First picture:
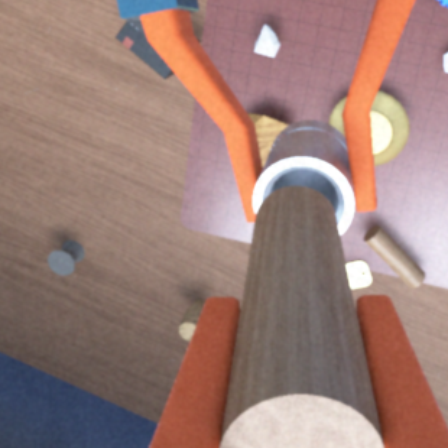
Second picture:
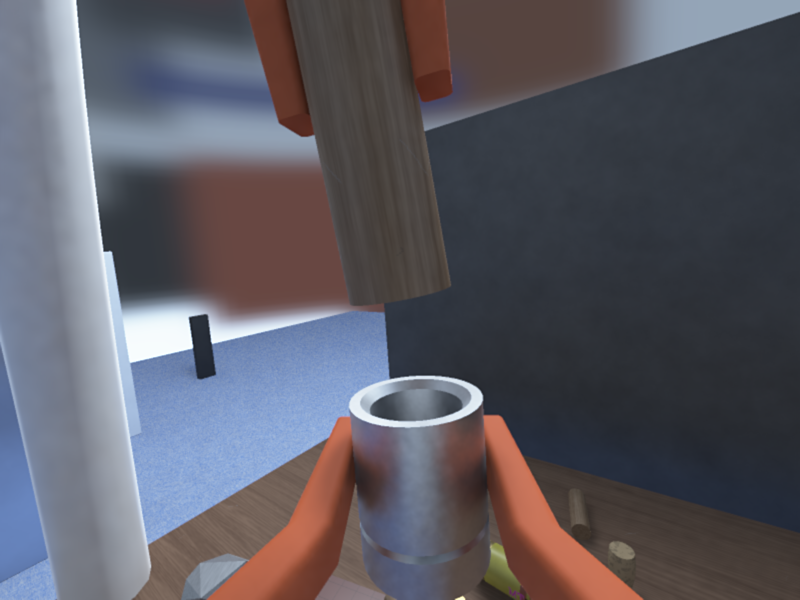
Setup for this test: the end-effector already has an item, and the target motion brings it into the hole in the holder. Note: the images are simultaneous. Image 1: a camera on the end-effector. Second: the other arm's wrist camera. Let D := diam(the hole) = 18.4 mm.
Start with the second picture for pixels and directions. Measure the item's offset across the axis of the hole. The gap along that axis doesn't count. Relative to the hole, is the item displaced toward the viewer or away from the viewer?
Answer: Toward the viewer

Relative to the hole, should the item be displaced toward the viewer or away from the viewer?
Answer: Away from the viewer

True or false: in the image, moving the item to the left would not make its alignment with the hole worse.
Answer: False

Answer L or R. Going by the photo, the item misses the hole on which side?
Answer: L

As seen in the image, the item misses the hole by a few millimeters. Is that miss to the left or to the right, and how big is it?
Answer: To the left, 1.4 mm

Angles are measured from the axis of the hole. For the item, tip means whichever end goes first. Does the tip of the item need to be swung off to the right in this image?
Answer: No.

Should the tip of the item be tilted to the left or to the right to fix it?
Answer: The tip should be tilted to the left.

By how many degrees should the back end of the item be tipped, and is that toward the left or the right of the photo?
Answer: 7°, toward the right.

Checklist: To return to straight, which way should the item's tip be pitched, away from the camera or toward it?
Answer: The tip should be pitched 2° toward the camera.

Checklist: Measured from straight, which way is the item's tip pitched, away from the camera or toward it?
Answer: The tip is pitched 2° away from the camera.

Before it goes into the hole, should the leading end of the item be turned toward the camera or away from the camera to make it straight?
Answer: toward
